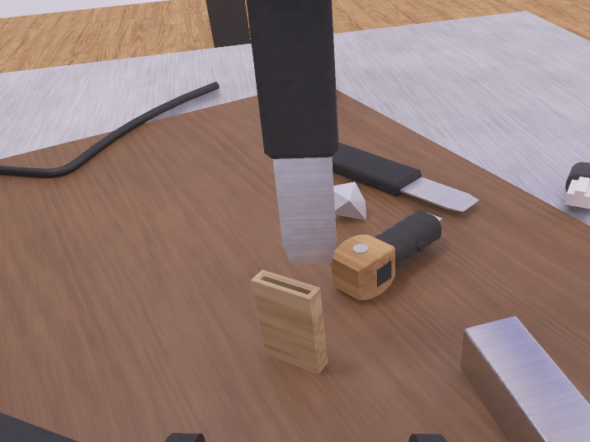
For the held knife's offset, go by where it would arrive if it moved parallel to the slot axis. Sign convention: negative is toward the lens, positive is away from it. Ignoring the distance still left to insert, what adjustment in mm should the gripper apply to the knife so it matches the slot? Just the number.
-5

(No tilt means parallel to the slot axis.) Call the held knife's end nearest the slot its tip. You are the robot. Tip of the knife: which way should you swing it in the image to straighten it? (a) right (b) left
a

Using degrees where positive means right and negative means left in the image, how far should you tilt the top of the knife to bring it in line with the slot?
-2°

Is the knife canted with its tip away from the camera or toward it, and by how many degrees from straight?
Tip toward the camera, 5°

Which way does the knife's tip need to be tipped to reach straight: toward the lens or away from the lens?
Away from the lens, by 5°.

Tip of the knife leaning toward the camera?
Yes

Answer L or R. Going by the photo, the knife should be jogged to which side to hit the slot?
L

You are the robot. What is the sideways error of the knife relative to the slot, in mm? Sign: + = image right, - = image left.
+10 mm

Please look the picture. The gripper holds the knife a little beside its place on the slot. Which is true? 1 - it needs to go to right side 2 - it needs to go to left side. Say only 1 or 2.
2

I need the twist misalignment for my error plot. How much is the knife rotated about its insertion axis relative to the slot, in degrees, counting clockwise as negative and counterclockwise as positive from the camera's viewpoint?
29°
